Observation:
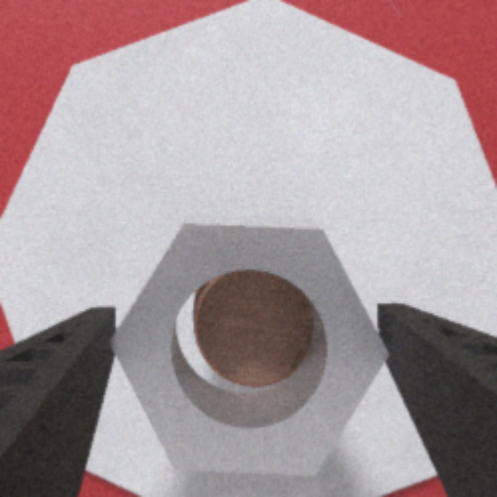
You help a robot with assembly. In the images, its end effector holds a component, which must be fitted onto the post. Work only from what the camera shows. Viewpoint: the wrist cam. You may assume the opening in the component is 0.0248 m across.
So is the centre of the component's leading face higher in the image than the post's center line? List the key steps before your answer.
Leading end at (244, 323), post at (255, 325)
Gap along the axis ≈ 5.1 mm
Pushed straight on, it lands at (243, 317)
Its miss has a component of 7.3 px toward the top of the picture
Scale that way ≈ 5.44 px/mm
Offset = 7.3 / 5.44 = 1.3 mm
=> Yes
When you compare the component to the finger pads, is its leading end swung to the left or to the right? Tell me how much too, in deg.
0 degrees
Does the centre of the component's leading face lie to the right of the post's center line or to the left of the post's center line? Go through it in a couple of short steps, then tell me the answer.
Leading end at (244, 323), post at (255, 325)
Gap along the axis ≈ 5.1 mm
Pushed straight on, it lands at (243, 317)
Its miss has a component of 11.4 px to the left
Scale that way ≈ 5.37 px/mm
Offset = 11.4 / 5.37 = 2.1 mm
=> Left
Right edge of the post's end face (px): (313, 325)
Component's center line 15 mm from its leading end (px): (247, 341)
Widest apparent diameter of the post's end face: 118 px
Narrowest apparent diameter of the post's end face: 116 px
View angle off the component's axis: 11 degrees
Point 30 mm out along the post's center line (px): (264, 364)
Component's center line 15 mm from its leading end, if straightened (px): (247, 341)
